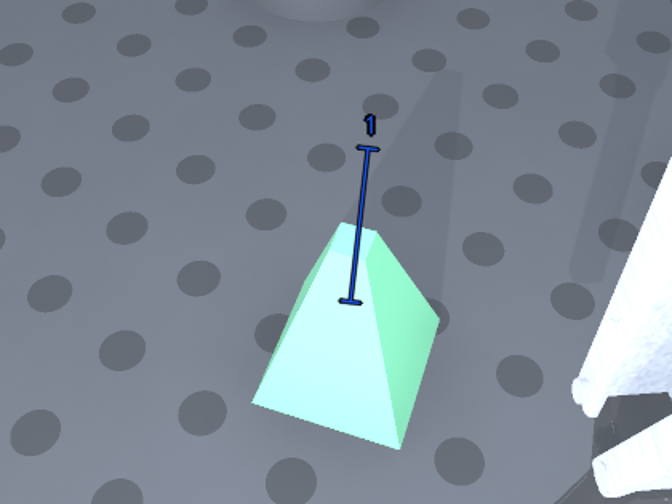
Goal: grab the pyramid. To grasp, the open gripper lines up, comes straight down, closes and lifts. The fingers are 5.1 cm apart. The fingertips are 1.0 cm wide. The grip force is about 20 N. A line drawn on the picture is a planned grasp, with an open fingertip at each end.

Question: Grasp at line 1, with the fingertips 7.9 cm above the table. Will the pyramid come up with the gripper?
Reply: No.
